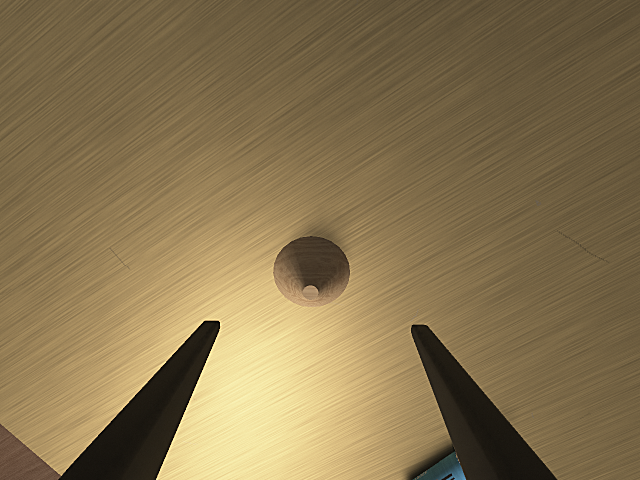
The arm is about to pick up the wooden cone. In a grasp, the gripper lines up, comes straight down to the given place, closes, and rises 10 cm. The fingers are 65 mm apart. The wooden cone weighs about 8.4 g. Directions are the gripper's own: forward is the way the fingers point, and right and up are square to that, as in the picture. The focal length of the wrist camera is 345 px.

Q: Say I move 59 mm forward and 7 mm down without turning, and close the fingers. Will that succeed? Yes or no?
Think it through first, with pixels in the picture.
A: Open fingertips: (252, 274) and (380, 277)
Their height above the table: 15 mm
Way in: clear.
The fingers overlap it by 9 mm from their tips.
They meet a corner or a slope.
That's too steep for friction to hold.
Answer: No
